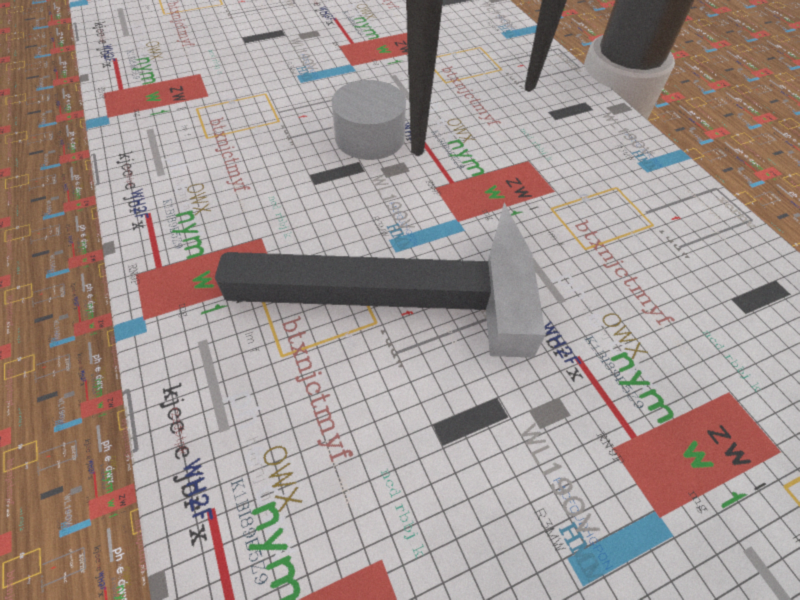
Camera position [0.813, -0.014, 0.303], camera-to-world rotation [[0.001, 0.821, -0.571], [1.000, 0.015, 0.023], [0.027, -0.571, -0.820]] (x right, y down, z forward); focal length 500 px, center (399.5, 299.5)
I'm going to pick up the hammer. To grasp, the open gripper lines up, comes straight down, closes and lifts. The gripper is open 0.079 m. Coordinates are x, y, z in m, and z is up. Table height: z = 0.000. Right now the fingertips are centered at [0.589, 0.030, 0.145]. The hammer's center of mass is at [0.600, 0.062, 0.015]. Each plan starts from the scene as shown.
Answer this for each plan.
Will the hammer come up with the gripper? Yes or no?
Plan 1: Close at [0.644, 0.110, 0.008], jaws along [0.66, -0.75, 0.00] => No
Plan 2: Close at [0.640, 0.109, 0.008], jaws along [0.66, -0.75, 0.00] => No
